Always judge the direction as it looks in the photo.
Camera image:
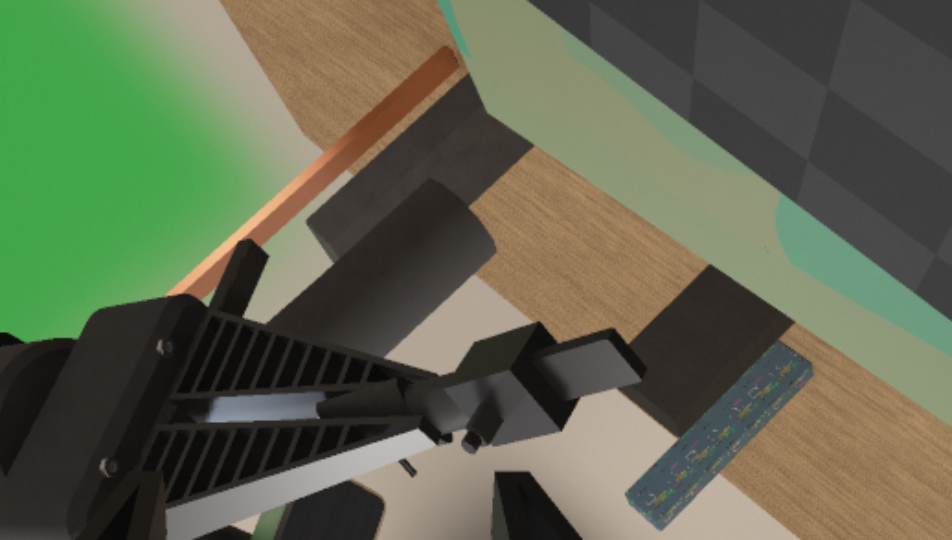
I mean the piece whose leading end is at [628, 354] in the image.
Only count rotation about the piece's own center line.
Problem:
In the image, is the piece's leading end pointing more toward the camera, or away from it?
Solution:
toward

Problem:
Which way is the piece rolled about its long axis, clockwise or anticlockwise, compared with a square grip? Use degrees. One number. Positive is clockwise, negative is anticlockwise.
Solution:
16
